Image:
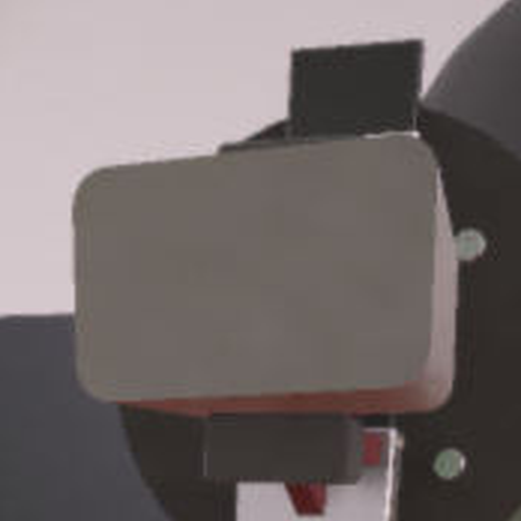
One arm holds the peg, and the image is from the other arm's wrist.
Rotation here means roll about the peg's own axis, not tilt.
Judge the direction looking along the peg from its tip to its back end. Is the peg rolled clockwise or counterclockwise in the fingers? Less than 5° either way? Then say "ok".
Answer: ok

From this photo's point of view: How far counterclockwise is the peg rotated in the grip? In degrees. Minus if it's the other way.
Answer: +3

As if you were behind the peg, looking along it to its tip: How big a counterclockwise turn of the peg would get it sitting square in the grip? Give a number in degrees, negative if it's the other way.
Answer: +3

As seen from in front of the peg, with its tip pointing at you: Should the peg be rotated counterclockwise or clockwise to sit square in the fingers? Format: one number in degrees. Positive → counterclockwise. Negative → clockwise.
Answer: -3
